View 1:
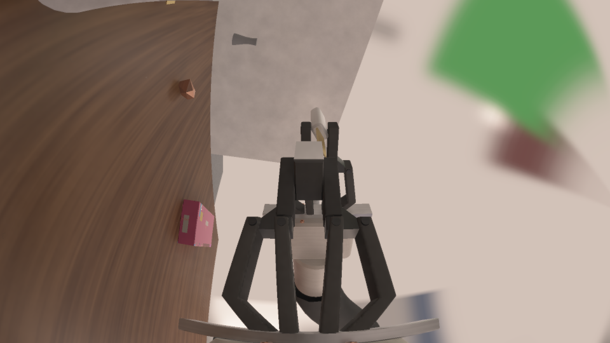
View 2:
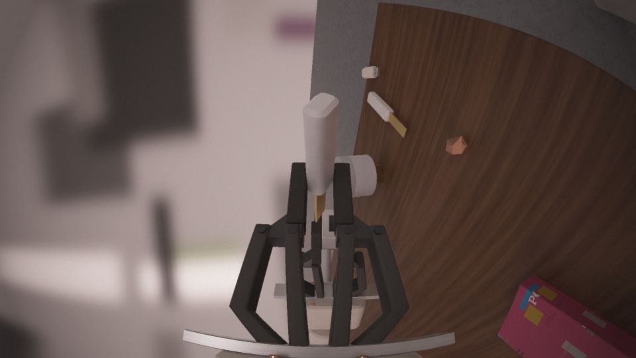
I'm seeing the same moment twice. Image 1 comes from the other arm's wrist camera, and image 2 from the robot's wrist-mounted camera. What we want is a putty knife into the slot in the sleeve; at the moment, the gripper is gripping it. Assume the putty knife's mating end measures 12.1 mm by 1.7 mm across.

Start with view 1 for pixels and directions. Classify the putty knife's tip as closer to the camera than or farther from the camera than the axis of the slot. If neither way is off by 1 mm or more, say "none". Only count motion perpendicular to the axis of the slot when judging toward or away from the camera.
farther

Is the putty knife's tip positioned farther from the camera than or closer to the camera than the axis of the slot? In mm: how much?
farther, 4 mm

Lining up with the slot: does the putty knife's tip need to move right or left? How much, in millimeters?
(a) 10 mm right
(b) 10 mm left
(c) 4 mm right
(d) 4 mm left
b

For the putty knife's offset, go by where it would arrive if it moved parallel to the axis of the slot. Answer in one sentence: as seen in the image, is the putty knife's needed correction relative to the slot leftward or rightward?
Its needed correction is leftward.

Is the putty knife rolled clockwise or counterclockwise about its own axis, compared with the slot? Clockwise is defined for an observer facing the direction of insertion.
clockwise

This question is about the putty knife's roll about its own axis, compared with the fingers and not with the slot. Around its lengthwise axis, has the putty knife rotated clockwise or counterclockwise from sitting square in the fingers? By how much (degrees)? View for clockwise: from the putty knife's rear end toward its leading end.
clockwise, 29 degrees
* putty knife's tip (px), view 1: x=322, y=152
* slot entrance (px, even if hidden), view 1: x=308, y=159
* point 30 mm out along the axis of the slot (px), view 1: x=308, y=142
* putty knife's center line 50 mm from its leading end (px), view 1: x=319, y=129
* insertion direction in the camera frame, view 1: [0.00, 0.50, -0.87]
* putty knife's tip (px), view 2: x=320, y=215
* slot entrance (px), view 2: x=331, y=223
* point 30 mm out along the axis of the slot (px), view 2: x=333, y=204
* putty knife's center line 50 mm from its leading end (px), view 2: x=320, y=175
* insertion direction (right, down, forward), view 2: [-0.01, 0.59, 0.80]
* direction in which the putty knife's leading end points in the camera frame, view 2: [-0.01, 0.59, 0.80]
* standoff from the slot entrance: 19 mm
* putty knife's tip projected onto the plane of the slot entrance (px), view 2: x=320, y=227
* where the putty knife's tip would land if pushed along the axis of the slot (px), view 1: x=323, y=164
